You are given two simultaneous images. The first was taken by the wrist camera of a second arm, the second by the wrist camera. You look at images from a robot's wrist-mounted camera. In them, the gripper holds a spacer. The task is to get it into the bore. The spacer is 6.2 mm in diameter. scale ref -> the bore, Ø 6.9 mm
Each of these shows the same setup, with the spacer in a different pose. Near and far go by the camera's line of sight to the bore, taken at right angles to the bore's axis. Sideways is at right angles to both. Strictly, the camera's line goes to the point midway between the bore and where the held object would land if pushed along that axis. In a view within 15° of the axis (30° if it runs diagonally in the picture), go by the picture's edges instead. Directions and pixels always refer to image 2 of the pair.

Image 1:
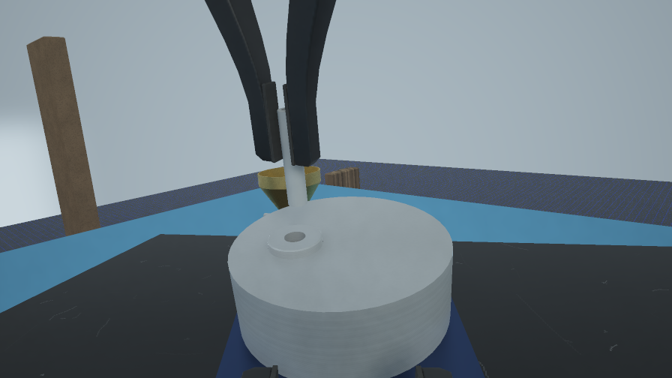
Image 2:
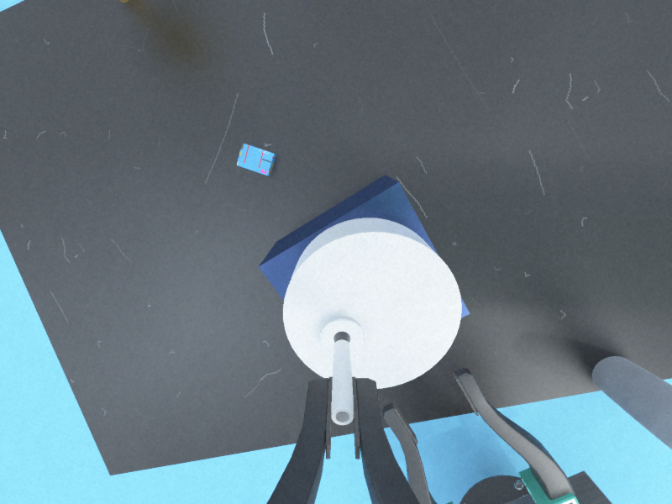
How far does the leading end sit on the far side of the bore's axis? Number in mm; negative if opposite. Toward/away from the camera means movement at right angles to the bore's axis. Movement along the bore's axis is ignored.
-3.7
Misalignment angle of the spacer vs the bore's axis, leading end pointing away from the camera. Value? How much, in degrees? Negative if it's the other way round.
0
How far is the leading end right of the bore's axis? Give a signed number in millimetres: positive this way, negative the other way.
-0.1
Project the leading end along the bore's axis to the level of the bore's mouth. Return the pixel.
(341, 330)
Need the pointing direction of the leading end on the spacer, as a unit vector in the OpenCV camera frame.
[0.01, -0.32, 0.95]

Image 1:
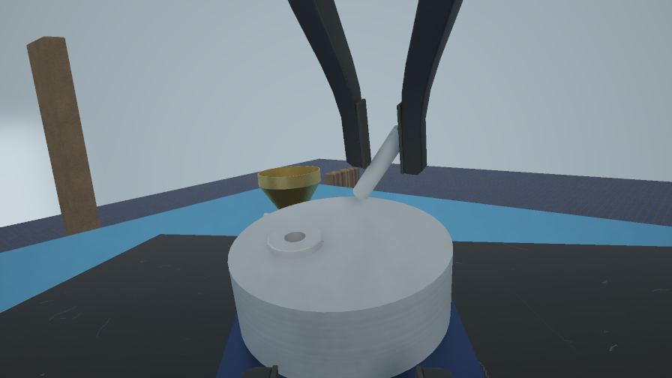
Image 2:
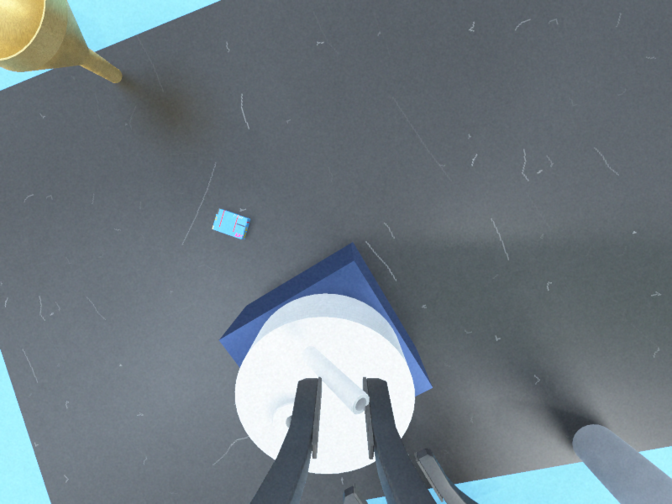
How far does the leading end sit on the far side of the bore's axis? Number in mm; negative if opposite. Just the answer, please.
-32.7
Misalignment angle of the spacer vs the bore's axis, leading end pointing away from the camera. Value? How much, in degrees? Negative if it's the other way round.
7
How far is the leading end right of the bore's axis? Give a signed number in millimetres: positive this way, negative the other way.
0.6
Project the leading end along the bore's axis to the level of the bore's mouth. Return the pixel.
(310, 348)
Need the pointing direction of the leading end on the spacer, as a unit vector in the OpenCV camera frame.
[-0.55, -0.18, 0.82]

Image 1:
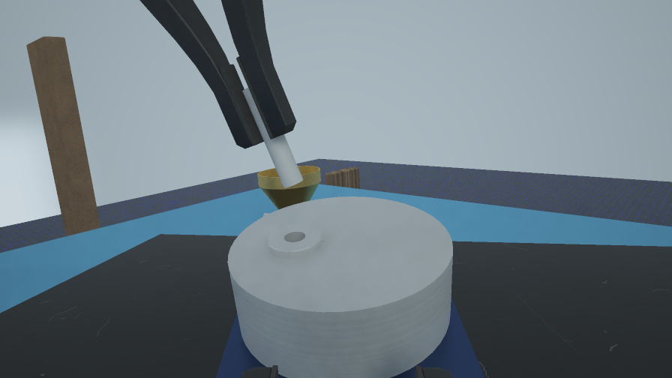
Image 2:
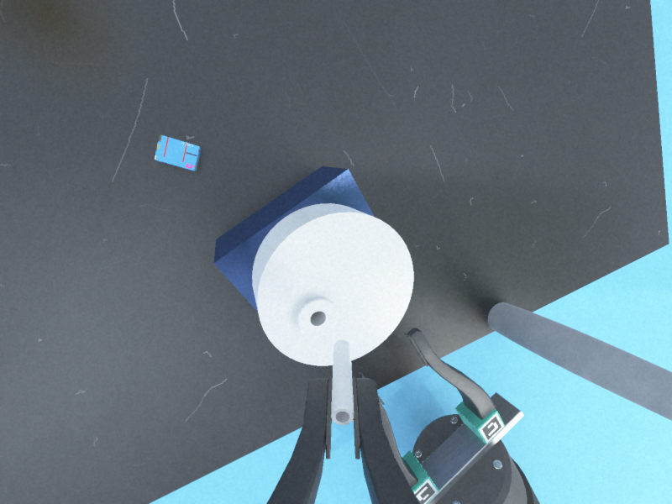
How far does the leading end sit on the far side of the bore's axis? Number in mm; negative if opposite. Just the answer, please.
2.8
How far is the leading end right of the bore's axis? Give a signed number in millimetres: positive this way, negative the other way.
2.2
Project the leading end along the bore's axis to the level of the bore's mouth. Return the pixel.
(325, 320)
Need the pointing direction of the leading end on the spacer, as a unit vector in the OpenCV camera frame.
[0.01, -0.32, 0.95]

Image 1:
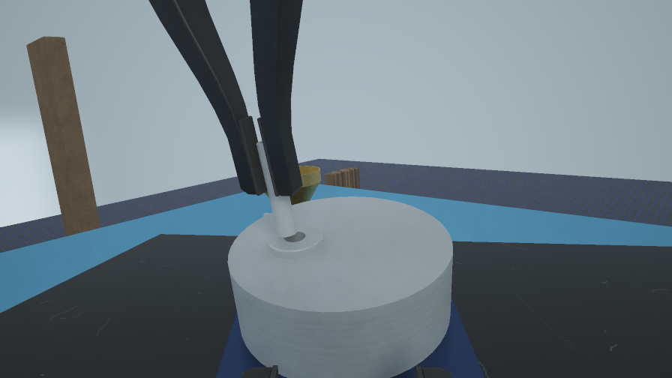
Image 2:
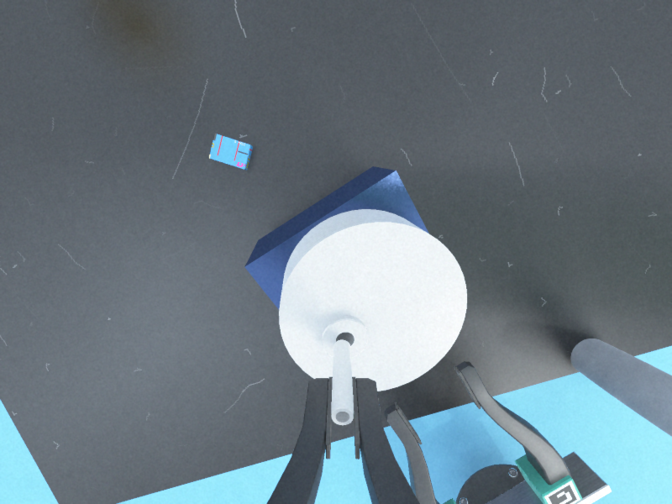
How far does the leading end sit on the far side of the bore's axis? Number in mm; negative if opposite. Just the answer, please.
1.3
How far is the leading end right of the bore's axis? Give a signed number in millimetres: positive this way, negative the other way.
-1.7
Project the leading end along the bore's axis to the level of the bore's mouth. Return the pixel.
(341, 344)
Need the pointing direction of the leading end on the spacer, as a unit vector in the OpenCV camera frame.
[0.01, -0.32, 0.95]

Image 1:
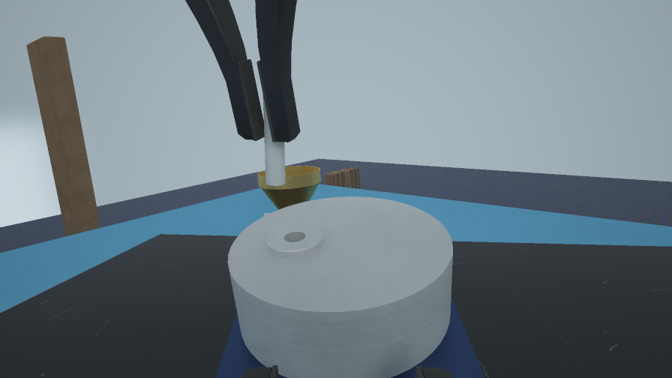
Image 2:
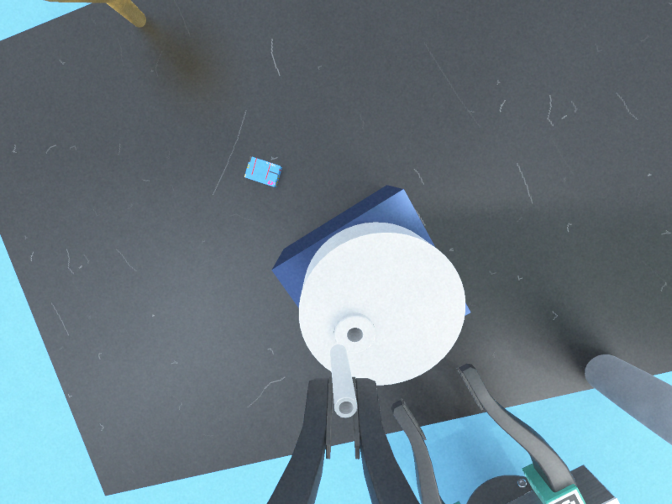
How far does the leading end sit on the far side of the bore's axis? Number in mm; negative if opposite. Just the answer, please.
-3.5
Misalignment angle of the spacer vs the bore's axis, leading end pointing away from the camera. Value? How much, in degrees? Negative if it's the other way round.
6
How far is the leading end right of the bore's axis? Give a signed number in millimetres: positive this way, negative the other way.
-7.2
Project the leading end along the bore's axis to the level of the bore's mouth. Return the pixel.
(337, 329)
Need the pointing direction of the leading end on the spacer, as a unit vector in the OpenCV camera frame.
[-0.06, -0.16, 0.99]
